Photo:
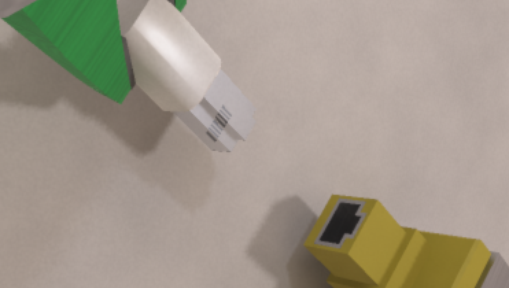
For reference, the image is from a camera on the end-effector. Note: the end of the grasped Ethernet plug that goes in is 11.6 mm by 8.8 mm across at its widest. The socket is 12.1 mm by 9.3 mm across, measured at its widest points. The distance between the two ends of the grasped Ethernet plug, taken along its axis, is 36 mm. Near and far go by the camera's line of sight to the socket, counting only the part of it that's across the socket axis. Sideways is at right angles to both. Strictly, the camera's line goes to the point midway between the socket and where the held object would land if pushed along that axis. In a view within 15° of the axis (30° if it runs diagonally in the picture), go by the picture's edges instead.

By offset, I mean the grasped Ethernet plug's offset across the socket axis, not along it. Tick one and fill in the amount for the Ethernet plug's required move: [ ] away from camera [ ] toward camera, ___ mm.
Away from camera, 2 mm
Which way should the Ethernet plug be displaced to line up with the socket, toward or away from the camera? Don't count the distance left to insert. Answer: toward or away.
away
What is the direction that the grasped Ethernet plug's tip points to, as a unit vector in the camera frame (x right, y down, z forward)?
[0.60, 0.48, 0.64]
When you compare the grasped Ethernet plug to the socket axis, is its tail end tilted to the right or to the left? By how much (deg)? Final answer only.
0°
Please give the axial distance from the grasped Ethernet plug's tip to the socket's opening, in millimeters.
42
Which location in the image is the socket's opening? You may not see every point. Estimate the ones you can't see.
[339, 222]
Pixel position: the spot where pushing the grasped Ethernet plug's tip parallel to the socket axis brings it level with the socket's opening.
[333, 234]
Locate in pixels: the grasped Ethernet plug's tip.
[234, 130]
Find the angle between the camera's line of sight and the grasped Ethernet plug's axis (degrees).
57
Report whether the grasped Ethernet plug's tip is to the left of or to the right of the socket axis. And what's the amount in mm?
3 mm left
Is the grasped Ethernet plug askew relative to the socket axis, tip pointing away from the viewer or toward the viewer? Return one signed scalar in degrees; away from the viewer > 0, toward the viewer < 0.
2
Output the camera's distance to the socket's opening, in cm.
19.2 cm
